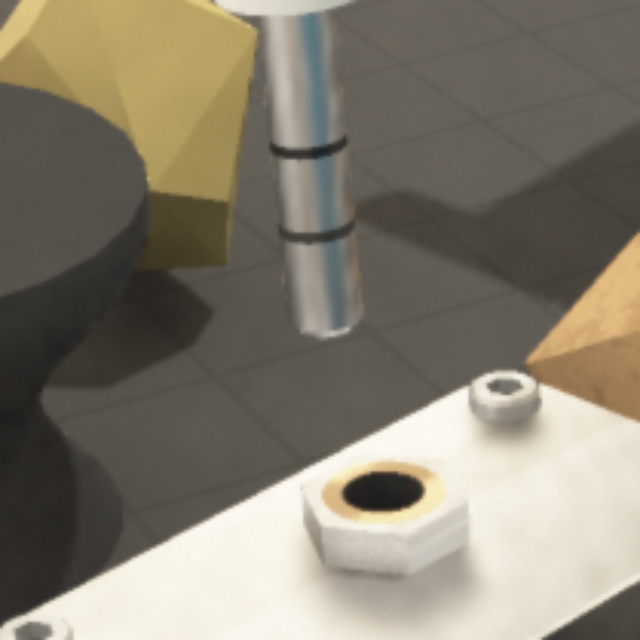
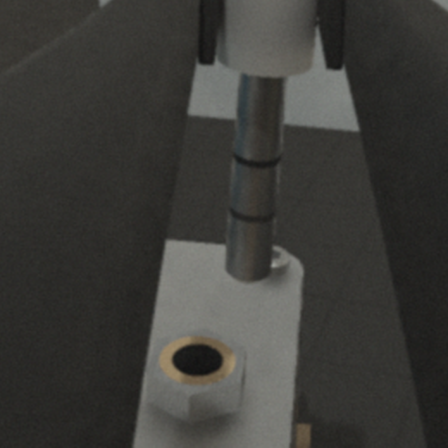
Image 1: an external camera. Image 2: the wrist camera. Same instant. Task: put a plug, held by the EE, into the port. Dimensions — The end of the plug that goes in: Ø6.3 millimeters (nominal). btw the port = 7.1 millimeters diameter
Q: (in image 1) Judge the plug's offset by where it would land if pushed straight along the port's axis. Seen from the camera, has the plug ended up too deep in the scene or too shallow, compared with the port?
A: Too deep
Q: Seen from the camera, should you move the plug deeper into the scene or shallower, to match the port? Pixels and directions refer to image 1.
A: Shallower
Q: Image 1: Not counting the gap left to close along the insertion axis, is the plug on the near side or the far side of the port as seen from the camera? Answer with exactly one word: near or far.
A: far
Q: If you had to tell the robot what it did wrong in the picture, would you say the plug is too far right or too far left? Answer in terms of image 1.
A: I'd say it's too far left.
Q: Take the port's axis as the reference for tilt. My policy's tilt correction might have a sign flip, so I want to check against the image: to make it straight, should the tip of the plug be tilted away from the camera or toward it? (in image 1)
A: The tip should be tilted away from the camera.
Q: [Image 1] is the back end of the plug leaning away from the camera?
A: yes
